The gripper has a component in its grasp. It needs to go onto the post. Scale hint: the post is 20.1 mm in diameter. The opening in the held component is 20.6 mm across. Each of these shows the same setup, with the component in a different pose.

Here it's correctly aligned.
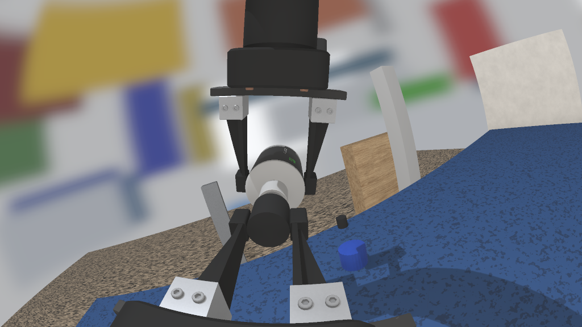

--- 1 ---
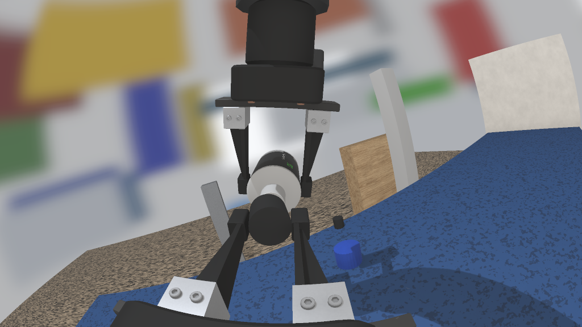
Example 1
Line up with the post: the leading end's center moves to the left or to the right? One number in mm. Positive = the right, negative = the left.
1.5

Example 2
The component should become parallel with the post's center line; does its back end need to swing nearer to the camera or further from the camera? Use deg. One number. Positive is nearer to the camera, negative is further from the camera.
-10

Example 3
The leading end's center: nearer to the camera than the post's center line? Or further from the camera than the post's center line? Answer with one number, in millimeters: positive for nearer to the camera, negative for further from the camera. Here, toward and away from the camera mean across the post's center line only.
7.2

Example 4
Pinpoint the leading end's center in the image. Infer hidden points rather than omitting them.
[268, 211]

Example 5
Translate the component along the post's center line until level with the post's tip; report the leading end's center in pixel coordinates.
[271, 195]

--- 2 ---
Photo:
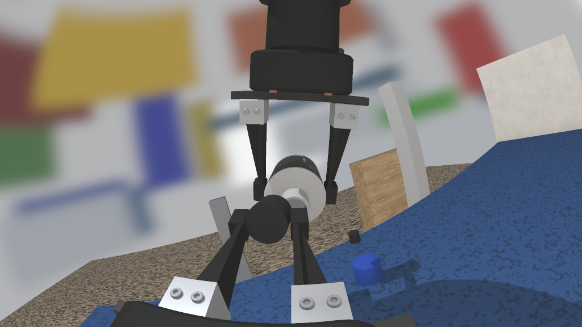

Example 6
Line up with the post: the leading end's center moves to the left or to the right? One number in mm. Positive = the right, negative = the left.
12.5

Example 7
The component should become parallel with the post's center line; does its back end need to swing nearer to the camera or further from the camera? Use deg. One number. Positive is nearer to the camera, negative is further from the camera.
-8

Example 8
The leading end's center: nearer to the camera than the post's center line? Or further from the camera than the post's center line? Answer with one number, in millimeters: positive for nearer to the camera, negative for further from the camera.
-2.4

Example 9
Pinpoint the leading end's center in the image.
[274, 212]

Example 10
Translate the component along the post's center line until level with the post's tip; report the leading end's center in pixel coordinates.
[274, 210]
